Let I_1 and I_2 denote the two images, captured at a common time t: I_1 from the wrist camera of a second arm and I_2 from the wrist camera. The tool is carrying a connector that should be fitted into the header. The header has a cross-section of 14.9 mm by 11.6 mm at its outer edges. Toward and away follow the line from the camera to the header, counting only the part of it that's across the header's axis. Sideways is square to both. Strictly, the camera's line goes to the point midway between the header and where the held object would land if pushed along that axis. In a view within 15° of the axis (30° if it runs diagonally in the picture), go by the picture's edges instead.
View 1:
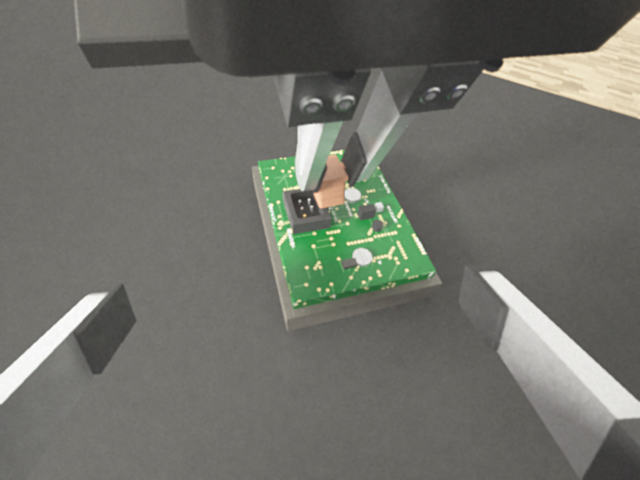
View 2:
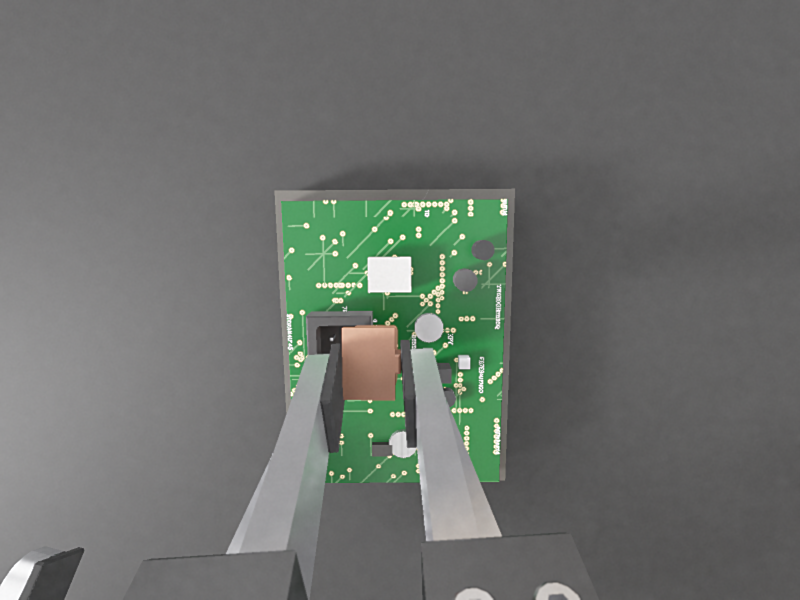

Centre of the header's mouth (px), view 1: [306, 203]
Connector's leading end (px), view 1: [327, 195]
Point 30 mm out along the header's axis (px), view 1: [309, 146]
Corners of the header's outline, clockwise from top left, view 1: [289, 193], [315, 189], [324, 214], [297, 219]
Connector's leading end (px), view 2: [375, 353]
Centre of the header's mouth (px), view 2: [339, 353]
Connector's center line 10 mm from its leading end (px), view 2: [371, 360]
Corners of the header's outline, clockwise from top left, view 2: [315, 325], [361, 325], [362, 381], [317, 381]
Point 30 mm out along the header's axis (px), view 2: [315, 399]
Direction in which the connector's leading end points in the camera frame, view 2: [0.05, -0.03, 1.00]
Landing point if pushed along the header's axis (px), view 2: [376, 351]
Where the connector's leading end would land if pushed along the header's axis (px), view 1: [327, 199]
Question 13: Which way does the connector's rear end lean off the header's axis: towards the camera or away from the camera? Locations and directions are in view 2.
Towards
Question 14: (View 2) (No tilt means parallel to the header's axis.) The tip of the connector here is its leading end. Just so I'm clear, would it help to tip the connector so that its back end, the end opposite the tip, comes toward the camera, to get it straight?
No
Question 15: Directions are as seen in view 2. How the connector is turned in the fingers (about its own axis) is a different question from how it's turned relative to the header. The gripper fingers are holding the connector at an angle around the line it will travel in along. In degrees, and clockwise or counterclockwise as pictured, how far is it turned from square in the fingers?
2.8 degrees, clockwise
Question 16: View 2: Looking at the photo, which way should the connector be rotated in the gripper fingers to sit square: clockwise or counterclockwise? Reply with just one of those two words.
counterclockwise
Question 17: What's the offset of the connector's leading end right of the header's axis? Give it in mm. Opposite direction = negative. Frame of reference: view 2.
+8.7
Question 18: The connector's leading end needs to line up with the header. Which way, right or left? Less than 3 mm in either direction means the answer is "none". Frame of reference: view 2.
Left
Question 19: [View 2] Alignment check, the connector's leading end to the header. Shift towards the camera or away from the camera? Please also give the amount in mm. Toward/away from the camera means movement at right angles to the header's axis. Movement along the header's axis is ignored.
4.0 mm away
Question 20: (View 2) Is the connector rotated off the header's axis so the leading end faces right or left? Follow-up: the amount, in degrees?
5.1 deg right
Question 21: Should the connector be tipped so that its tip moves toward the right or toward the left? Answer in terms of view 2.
Its tip should move toward the left.
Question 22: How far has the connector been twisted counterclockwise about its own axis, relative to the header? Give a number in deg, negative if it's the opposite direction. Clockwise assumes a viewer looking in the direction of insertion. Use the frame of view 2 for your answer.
-0.1
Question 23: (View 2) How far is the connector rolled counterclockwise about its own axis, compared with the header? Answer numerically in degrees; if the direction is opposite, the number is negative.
-0.1
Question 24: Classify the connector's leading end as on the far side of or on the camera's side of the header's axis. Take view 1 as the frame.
Far side
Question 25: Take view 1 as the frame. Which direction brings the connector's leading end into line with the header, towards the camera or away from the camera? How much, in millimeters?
3.7 mm towards
